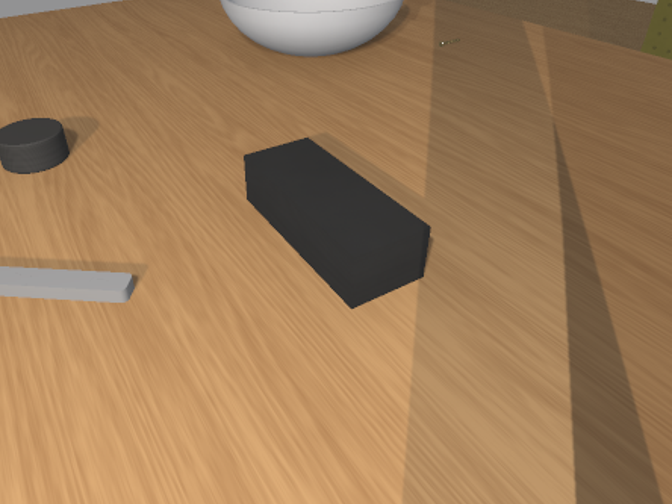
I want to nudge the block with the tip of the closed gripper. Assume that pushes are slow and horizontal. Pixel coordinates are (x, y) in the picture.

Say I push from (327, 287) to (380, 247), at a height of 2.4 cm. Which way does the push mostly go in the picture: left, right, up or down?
right

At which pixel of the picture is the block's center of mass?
(326, 211)

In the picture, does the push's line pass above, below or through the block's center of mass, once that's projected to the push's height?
Below it

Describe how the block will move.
It slides, and turns counterclockwise by about 20° (seen from above).
